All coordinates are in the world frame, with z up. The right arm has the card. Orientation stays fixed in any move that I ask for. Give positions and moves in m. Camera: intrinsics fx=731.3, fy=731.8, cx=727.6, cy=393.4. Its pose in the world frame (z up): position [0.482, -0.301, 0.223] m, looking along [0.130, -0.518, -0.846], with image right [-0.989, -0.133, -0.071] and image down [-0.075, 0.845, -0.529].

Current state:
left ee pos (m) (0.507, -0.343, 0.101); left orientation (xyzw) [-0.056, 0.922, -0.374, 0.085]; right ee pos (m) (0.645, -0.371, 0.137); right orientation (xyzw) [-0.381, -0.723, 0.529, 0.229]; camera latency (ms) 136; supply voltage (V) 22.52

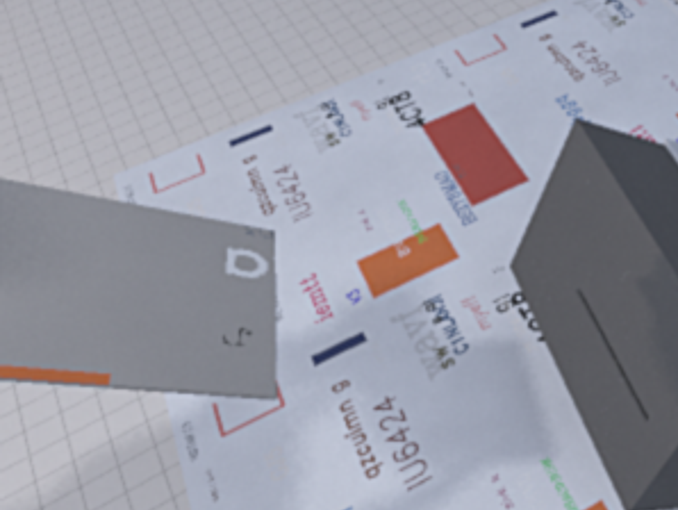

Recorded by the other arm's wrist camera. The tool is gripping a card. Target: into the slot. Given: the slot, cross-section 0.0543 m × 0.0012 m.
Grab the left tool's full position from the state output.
(0.507, -0.343, 0.101)
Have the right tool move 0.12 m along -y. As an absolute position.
(0.645, -0.491, 0.137)
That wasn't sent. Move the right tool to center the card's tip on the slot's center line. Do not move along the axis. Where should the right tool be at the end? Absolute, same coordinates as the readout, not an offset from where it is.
(0.641, -0.365, 0.137)
